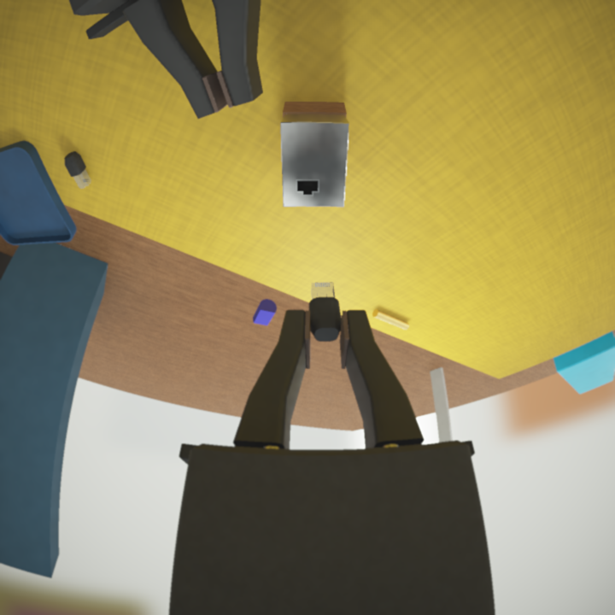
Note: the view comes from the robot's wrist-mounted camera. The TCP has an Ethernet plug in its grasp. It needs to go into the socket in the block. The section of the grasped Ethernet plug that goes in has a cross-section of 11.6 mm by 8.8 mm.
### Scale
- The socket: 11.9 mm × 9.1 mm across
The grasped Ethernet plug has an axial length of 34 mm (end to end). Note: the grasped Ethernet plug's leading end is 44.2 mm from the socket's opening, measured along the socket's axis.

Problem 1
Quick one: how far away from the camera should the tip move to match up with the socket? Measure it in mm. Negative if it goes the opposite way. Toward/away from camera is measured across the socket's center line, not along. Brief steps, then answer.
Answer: Tip at (322, 286), socket at (307, 185)
Gap along the axis ≈ 44.2 mm
Pushed straight in, it lands at (320, 242)
Its miss has a component of 56.8 px further from the camera
Scale that way ≈ 1.44 px/mm
Offset = 56.8 / 1.44 = 39.4 mm
Answer: -39.4
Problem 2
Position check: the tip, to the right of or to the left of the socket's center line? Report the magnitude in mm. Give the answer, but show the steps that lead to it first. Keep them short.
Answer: Tip at (322, 286), socket at (307, 185)
Gap along the axis ≈ 44.2 mm
Pushed straight in, it lands at (320, 242)
Its miss has a component of 11.8 px to the right
Scale that way ≈ 1.64 px/mm
Offset = 11.8 / 1.64 = 7.2 mm
Answer: Right, 7.2 mm
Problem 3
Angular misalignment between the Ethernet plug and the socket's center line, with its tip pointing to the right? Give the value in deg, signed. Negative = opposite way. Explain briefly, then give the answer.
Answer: Tip at (322, 286)
30 mm back along its center line: (326, 328)
If it were straight, that would be at (323, 328)
The difference has a component of 2.3 px to the right
At about 2.15 px/mm, that's 2.3 / 2.15 = 1.1 mm
Its rear end leans asin(1.1 / 30) = 2° that way, so its tip points to the left
Answer: -2
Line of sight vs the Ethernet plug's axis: 41°
